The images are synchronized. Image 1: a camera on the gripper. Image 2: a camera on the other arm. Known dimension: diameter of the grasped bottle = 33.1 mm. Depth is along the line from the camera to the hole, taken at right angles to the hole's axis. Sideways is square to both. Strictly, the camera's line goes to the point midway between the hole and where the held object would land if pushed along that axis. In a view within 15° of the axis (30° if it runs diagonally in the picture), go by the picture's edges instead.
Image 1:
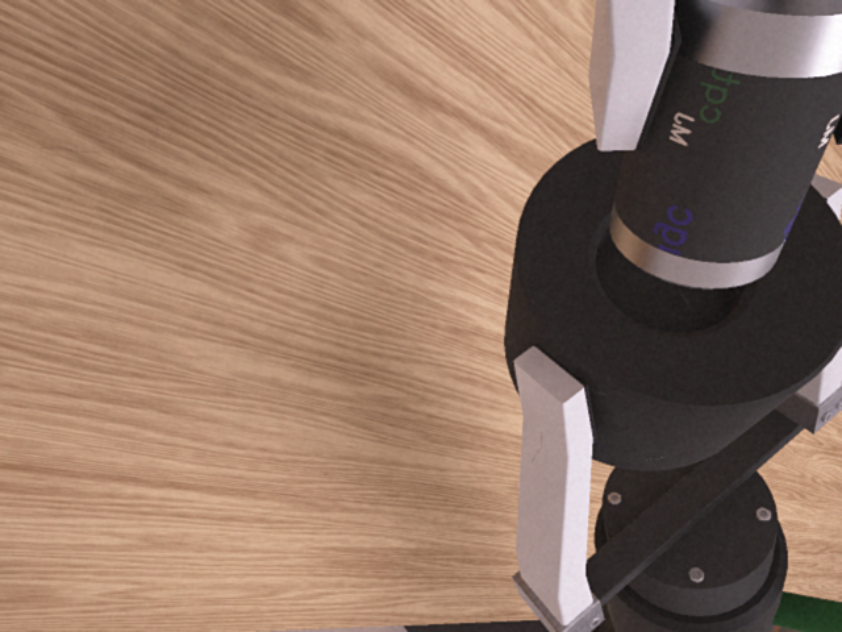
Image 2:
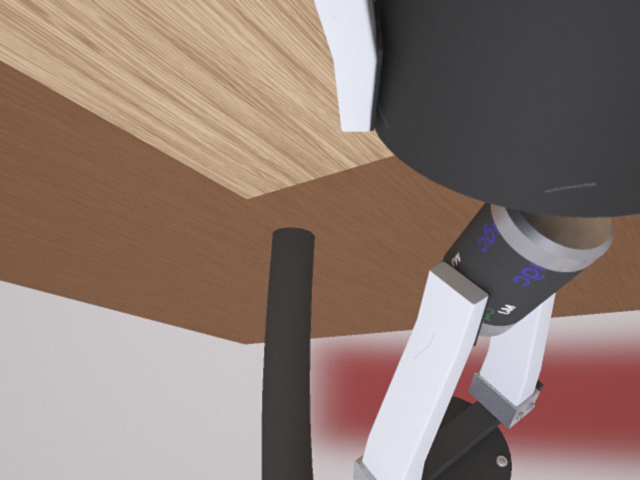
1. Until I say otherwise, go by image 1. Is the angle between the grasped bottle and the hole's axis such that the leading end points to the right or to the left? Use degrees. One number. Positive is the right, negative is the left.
8.7

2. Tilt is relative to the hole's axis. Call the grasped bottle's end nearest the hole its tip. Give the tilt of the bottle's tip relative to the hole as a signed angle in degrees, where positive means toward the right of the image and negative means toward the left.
+8.7°

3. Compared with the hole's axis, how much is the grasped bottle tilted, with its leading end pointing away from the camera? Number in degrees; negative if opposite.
-18.0

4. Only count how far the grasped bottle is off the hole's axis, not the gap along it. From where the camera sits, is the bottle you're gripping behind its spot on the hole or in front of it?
In front

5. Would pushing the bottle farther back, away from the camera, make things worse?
No
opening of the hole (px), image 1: (672, 262)
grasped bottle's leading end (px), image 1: (689, 241)
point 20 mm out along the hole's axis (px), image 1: (697, 215)
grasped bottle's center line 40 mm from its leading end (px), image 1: (750, 52)
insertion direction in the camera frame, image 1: [0.06, 0.44, 0.90]
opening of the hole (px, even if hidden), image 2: (549, 121)
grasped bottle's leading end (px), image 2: (561, 204)
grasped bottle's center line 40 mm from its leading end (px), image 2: (491, 276)
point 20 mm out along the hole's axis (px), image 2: (529, 187)
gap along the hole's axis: 22.8 mm
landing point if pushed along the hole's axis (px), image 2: (588, 130)
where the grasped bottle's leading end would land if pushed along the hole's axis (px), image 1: (660, 293)
